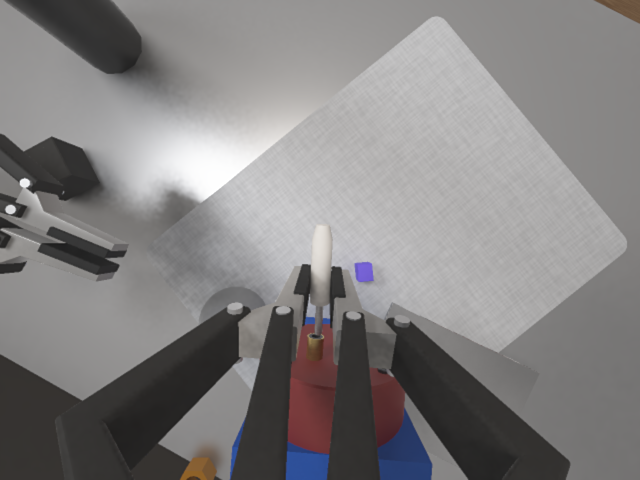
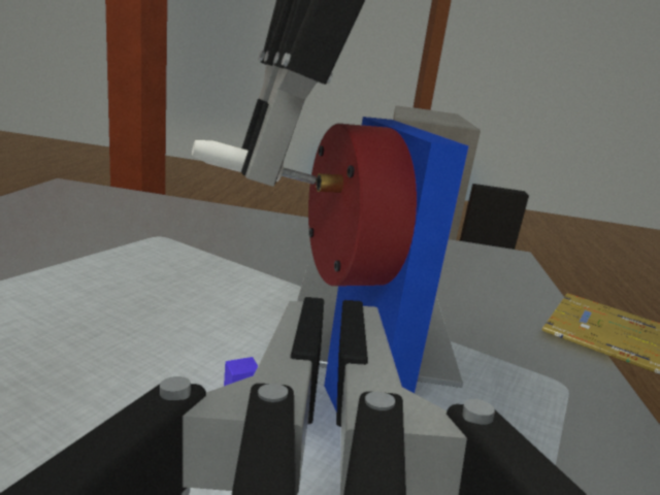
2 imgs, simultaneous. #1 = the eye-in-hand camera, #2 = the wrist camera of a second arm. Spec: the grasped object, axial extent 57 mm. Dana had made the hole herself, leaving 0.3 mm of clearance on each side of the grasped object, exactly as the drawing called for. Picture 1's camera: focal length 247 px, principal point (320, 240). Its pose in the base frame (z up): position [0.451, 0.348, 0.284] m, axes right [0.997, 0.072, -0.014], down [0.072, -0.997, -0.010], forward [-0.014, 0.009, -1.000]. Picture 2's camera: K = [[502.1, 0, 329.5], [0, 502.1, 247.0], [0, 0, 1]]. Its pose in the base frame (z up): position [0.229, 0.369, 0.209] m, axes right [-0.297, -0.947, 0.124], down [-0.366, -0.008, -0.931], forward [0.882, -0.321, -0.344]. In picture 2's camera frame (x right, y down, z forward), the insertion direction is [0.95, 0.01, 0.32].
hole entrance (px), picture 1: (315, 336)
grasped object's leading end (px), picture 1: (318, 334)
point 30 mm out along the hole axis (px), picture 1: (320, 278)
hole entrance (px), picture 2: (318, 182)
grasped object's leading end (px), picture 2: (315, 180)
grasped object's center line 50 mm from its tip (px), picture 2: (210, 152)
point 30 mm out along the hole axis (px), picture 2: (255, 179)
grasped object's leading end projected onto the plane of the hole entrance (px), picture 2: (318, 180)
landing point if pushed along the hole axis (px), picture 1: (318, 336)
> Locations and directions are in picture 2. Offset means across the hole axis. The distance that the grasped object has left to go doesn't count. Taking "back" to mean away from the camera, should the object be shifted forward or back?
forward
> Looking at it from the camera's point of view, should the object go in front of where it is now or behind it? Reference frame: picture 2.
front
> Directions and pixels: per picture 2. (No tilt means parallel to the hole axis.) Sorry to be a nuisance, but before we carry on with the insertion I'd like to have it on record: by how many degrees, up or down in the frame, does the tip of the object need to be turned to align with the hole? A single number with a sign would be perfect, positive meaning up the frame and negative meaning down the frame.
+11°
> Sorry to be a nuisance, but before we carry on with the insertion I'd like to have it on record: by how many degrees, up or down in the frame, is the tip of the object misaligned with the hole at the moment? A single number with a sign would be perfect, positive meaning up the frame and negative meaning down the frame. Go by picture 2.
-11°
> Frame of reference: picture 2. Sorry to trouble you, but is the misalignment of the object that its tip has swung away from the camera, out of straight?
Yes
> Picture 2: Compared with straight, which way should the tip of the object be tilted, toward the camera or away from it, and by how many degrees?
Toward the camera, 4°
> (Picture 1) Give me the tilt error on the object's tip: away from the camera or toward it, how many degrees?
Away from the camera, 12°
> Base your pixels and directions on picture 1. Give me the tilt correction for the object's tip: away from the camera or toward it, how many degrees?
Toward the camera, 12°
